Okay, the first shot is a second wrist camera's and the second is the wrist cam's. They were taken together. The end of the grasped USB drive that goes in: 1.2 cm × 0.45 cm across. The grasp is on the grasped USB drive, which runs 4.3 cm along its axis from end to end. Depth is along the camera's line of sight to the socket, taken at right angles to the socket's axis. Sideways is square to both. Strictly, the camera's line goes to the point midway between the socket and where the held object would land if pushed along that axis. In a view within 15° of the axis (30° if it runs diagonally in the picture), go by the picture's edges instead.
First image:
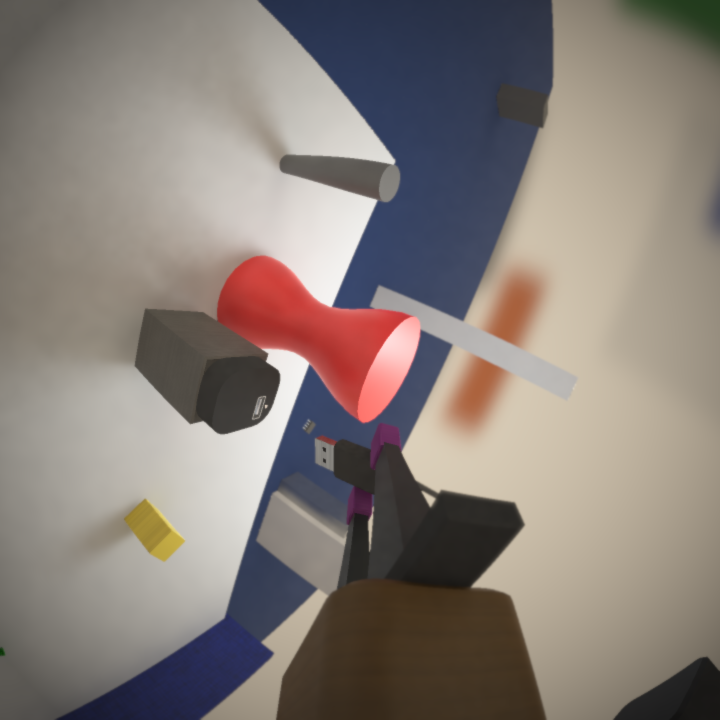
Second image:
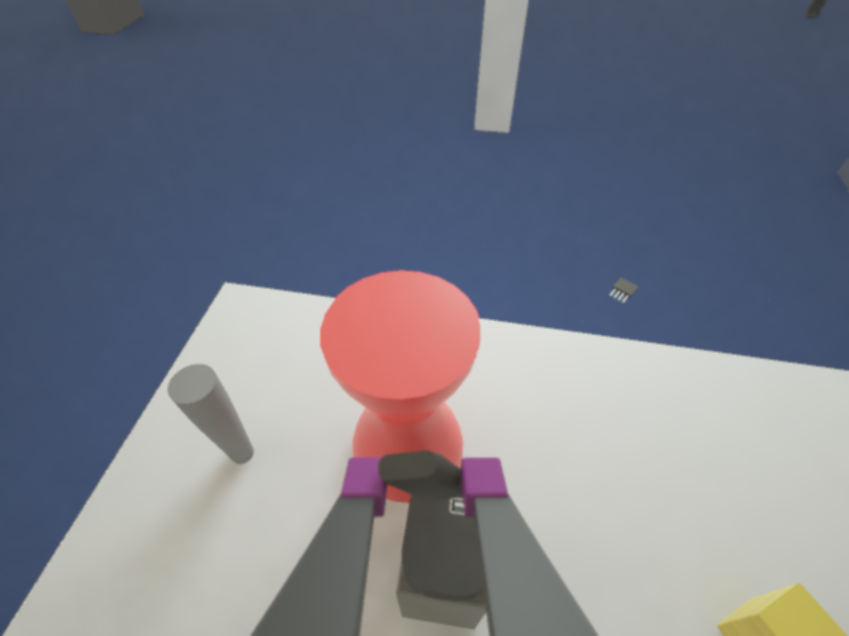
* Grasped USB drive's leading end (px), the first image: (318, 449)
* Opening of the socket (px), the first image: (258, 407)
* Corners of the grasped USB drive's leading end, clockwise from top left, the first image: (314, 438), (322, 435), (322, 459), (315, 463)
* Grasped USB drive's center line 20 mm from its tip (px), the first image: (354, 464)
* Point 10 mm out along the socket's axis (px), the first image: (272, 417)
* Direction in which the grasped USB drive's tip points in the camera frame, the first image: [-0.79, -0.15, 0.59]
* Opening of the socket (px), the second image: (466, 507)
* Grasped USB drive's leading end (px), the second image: (453, 491)
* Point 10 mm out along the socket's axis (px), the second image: (468, 498)
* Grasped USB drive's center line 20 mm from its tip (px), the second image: (434, 480)
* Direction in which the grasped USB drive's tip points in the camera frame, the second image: [0.32, 0.46, 0.83]
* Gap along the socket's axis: 45 mm
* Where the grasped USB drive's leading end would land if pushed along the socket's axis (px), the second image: (448, 531)
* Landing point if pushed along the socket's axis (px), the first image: (248, 399)
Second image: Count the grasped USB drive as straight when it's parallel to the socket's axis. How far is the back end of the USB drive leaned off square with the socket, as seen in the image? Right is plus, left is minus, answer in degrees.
-16°
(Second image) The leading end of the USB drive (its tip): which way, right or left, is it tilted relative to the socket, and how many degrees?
Right, 16°
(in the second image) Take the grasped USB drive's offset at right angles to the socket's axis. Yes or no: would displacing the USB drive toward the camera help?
No
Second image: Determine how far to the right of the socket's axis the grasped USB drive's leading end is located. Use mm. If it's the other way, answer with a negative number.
-6
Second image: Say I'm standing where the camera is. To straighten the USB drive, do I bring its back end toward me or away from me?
Away
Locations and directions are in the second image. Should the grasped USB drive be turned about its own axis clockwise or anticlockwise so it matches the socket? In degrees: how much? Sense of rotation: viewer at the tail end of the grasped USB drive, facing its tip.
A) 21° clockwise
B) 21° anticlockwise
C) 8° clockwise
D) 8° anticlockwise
C
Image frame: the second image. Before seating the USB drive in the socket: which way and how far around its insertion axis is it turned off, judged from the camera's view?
counterclockwise 8°
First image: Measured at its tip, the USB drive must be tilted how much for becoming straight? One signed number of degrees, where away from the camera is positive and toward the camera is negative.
-20°
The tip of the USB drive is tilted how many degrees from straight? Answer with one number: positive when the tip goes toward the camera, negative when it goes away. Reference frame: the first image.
-20°
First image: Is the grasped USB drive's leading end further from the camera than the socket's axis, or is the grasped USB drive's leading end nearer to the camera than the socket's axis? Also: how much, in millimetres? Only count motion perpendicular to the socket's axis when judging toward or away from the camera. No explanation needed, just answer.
12 mm nearer
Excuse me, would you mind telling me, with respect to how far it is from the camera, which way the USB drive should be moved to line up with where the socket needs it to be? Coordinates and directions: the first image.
Farther from the camera
